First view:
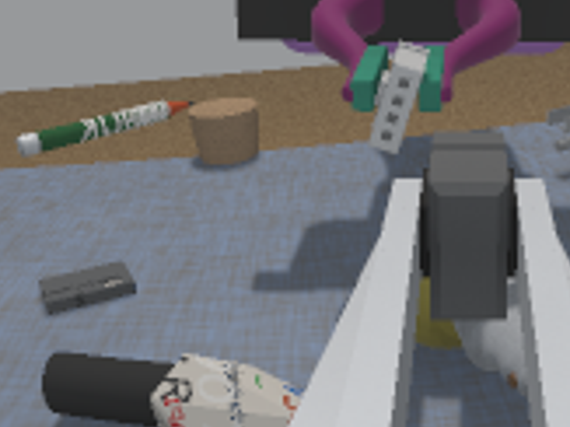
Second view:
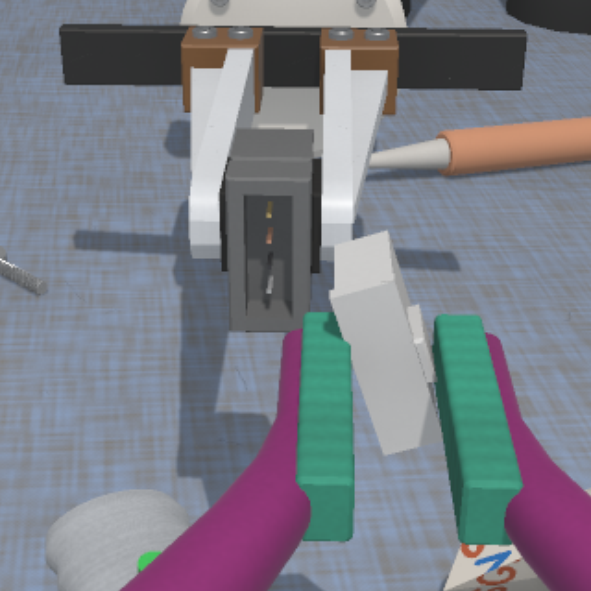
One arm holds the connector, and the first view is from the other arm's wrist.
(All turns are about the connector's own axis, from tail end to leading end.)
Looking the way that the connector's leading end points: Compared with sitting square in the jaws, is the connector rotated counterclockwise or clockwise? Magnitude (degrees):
18 degrees counterclockwise

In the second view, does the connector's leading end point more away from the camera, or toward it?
Away
